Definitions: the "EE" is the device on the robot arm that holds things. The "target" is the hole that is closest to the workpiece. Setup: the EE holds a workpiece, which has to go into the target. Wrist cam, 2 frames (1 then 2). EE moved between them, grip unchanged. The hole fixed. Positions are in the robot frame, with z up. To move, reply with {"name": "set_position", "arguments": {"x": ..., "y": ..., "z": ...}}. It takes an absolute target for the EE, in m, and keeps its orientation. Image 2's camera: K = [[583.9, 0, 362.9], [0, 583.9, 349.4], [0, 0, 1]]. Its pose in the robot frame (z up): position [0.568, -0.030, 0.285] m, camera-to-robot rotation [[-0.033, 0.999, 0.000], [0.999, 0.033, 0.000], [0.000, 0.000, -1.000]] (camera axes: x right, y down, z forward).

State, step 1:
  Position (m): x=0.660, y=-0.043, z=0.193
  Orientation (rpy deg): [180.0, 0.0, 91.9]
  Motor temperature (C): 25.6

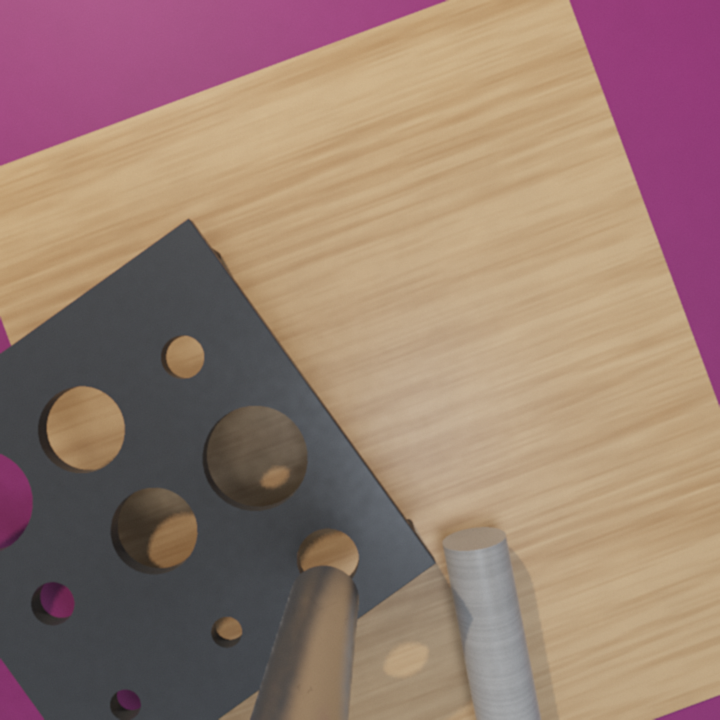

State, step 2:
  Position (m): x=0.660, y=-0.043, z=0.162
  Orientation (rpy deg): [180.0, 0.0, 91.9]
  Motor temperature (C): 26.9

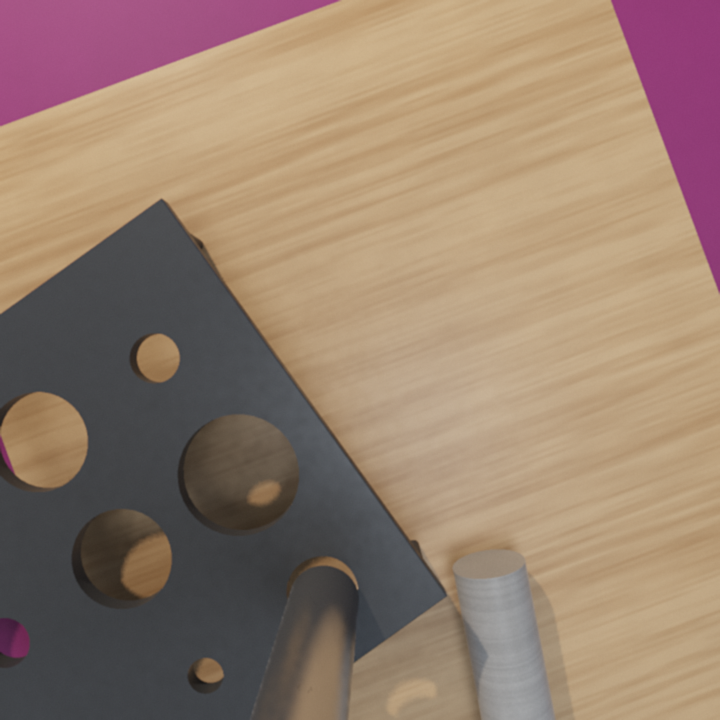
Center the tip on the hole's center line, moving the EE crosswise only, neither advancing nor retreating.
{"name": "set_position", "arguments": {"x": 0.659, "y": -0.044, "z": 0.162}}

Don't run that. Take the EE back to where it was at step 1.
{"name": "set_position", "arguments": {"x": 0.660, "y": -0.043, "z": 0.193}}

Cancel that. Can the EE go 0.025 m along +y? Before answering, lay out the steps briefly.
Now at x=0.660, y=-0.043, z=0.162
Move by x=0.000, y=0.025, z=0.000
x: 0.660 + 0.000 = 0.660
y: -0.043 + 0.025 = -0.018
z: 0.162 + 0.000 = 0.162
=> {"name": "set_position", "arguments": {"x": 0.660, "y": -0.018, "z": 0.162}}
